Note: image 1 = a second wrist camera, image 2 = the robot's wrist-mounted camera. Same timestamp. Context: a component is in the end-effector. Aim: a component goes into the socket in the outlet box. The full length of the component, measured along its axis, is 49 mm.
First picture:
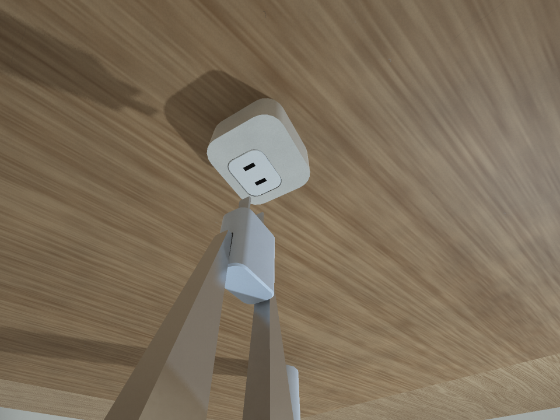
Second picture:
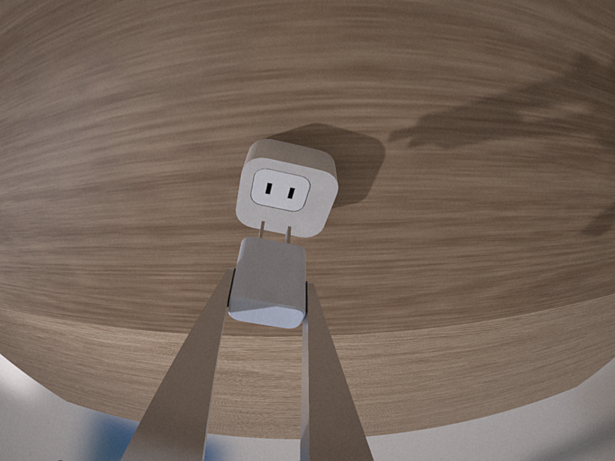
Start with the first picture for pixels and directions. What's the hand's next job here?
It's lined up and straight, so push it straight in.
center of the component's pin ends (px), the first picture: [252, 206]
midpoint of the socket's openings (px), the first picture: [255, 174]
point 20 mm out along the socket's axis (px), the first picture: [252, 194]
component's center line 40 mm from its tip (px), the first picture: [245, 268]
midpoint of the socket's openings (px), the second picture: [280, 190]
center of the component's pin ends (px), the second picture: [275, 227]
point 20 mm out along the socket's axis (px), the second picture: [277, 213]
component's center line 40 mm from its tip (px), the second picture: [267, 296]
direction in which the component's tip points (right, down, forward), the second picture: [0.00, -0.67, 0.74]
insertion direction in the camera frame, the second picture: [0.00, -0.67, 0.74]
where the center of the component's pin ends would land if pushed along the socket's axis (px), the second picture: [279, 191]
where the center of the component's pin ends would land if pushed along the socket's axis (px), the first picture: [255, 174]
